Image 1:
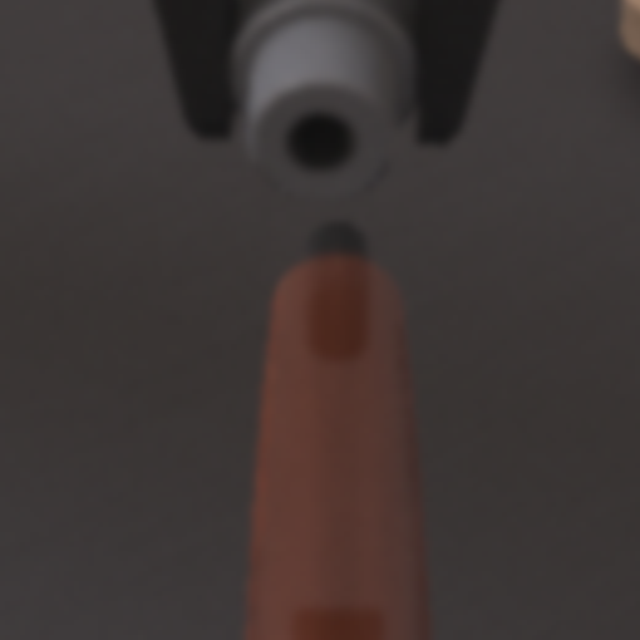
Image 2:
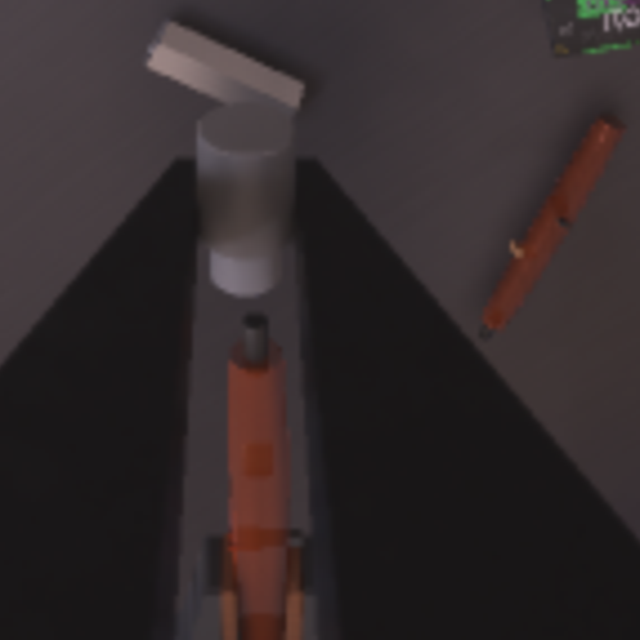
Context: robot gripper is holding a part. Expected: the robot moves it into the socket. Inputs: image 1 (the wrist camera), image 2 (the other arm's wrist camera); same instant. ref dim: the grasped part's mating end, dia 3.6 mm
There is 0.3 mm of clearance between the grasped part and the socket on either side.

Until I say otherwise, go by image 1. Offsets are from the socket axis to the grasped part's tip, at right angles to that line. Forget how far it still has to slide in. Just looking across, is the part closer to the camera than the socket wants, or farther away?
farther away
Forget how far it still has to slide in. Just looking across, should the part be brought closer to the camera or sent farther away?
closer
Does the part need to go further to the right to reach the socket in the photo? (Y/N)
N
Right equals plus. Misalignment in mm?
1 mm
